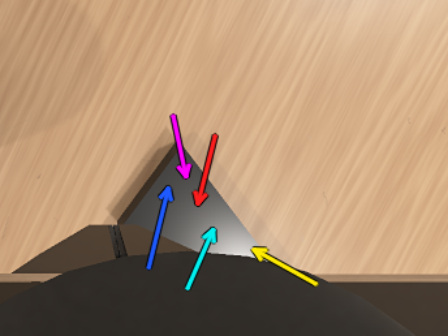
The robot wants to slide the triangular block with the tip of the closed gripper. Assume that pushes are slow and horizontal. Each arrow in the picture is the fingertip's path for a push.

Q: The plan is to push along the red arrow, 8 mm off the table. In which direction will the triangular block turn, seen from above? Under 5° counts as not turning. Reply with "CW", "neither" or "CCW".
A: CCW
